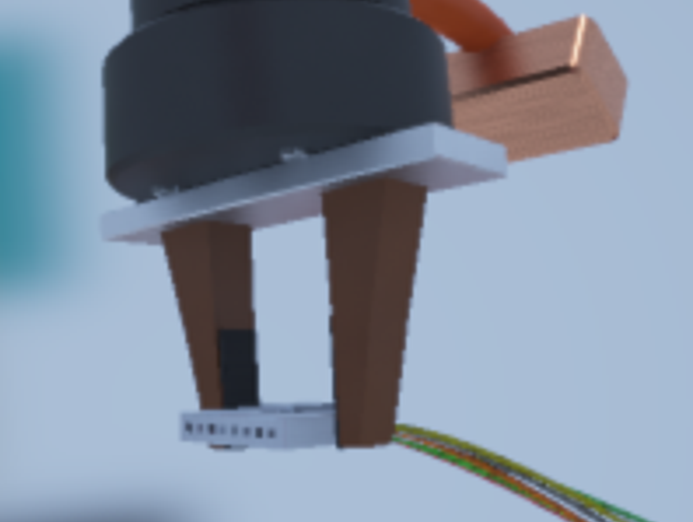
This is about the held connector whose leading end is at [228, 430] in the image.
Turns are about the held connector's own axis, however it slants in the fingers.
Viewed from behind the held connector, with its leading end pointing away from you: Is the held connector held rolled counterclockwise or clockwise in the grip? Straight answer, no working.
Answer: Counterclockwise
